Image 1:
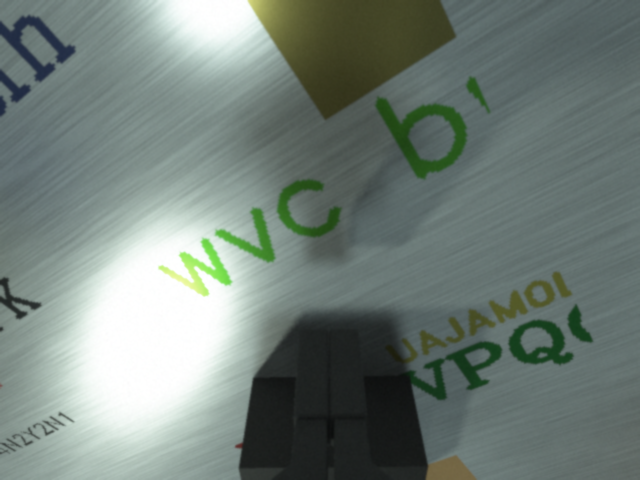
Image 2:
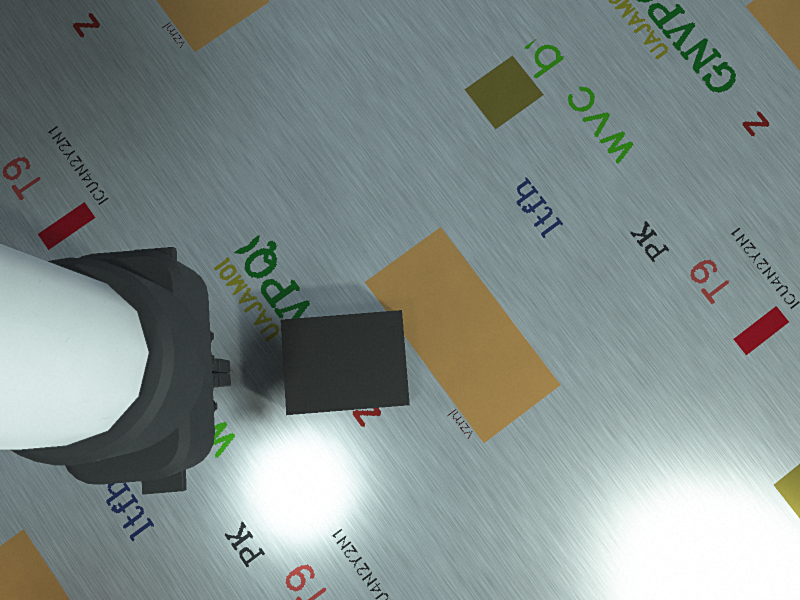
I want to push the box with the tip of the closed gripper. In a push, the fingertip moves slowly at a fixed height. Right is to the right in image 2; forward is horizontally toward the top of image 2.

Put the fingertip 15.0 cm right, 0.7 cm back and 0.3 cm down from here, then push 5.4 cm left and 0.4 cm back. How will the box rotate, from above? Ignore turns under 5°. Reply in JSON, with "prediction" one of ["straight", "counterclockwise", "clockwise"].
{"prediction": "clockwise"}
